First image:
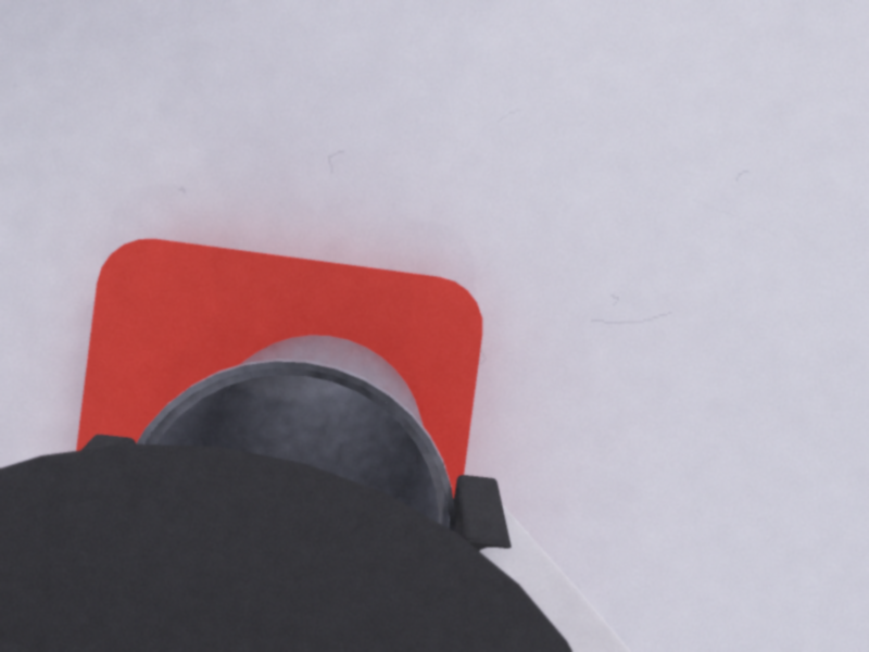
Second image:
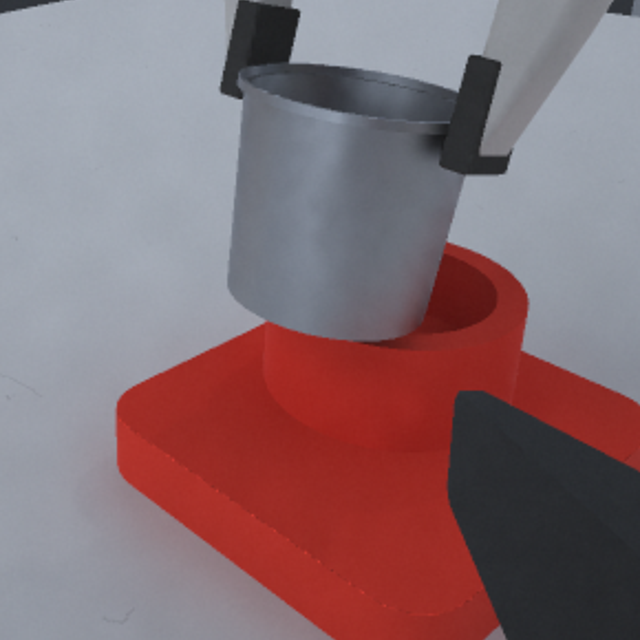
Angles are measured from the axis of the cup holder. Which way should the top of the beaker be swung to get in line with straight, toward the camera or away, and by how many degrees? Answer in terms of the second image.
Toward the camera, 5°
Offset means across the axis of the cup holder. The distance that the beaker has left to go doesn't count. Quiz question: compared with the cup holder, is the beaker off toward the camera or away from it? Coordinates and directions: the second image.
Toward it
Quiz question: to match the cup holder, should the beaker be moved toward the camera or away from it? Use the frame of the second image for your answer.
Away from it
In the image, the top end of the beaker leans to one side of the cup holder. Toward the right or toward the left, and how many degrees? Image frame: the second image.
Toward the right, 5°
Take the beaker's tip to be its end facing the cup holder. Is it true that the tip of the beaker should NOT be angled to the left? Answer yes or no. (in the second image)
yes
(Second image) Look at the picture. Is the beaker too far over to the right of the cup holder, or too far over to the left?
left
